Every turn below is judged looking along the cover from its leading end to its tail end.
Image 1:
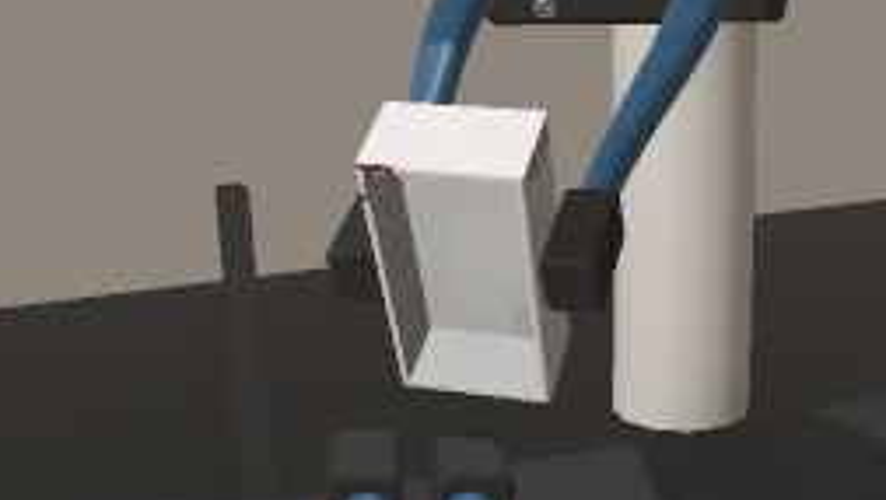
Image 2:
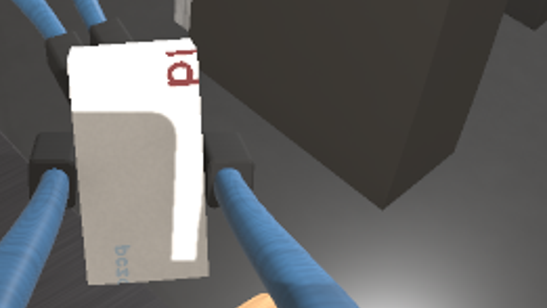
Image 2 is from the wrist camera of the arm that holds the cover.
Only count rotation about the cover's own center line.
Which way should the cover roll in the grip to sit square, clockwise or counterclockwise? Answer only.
Counterclockwise
